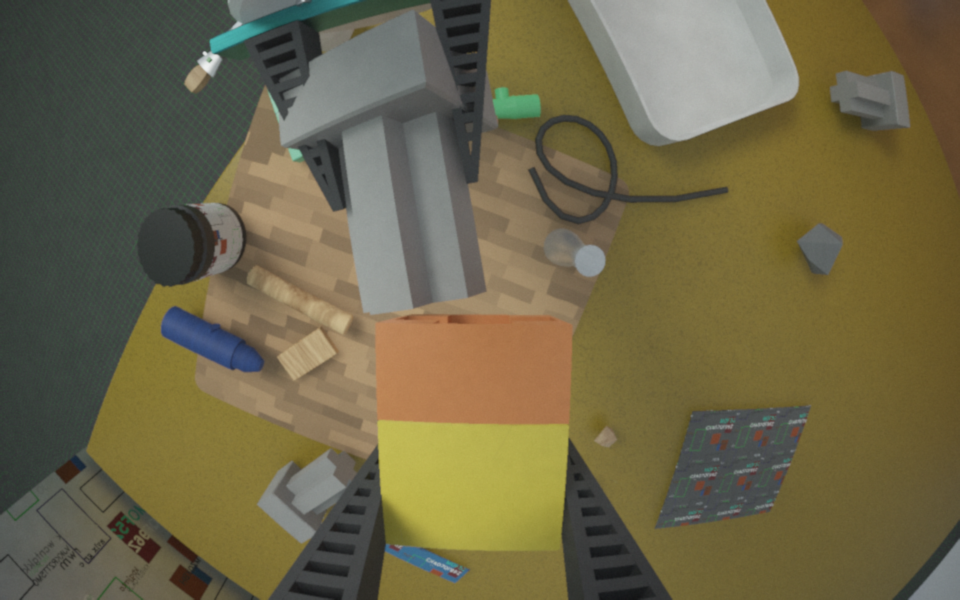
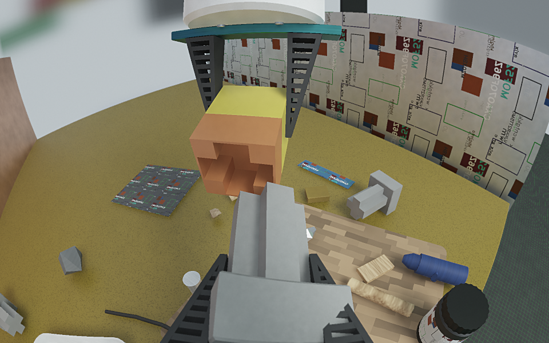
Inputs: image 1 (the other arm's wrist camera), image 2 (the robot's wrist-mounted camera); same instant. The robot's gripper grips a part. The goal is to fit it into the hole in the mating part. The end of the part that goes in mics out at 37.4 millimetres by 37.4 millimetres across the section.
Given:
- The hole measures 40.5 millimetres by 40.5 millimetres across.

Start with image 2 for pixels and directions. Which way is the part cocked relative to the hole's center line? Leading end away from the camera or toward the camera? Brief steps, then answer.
Leading end at (268, 206)
50 mm back along its center line: (268, 289)
If it were straight, that would be at (250, 290)
The difference has a component of 3.3 px toward the camera
At about 0.59 px/mm, that's 3.3 / 0.59 = 5.6 mm
Its rear end leans asin(5.6 / 50) = 6° that way, so its leading end points away from the camera
Answer: Away
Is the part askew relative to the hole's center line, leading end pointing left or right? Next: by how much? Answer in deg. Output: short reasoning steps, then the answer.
Leading end at (268, 206)
50 mm back along its center line: (268, 289)
If it were straight, that would be at (250, 290)
The difference has a component of 16.1 px right
At about 2.13 px/mm, that's 16.1 / 2.13 = 7.6 mm
Its rear end leans asin(7.6 / 50) = 9° that way, so its leading end points left
Answer: 9 deg left
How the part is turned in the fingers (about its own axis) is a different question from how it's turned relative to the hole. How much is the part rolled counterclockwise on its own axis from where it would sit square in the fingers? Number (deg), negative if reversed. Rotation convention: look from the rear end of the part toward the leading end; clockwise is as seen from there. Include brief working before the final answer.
Across its leading end, its midline runs from (237, 199) to (298, 212)
Square in the fingers, that would run from (236, 206) to (301, 205)
So it's rolled about 20° clockwise
Answer: -20
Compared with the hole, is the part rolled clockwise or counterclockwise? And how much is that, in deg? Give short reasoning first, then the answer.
Across its leading end, its midline runs from (237, 199) to (298, 212)
Matched to the hole, that would run from (236, 206) to (301, 205)
So it's rolled about 21° clockwise
Answer: 21 deg clockwise
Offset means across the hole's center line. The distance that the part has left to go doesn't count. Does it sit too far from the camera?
Yes.
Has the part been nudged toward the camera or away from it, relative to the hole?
Away from it
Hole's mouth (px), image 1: (477, 318)
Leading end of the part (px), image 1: (423, 302)
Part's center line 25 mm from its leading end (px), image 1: (410, 224)
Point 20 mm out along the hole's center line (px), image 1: (477, 242)
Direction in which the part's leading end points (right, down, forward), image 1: [0.17, 0.98, 0.07]
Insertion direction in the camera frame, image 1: [-0.01, 1.00, 0.01]
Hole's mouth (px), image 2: (235, 172)
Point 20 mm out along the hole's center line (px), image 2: (224, 203)
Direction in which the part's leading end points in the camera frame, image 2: [0.00, -0.68, 0.73]
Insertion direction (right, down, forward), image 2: [0.17, -0.72, 0.67]
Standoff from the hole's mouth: 3.6 mm
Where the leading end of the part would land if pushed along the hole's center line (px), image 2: (269, 201)
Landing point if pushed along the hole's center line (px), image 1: (423, 313)
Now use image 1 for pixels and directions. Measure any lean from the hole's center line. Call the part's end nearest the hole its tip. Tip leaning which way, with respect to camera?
Away from the camera.
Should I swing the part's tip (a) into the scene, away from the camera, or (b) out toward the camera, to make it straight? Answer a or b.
b
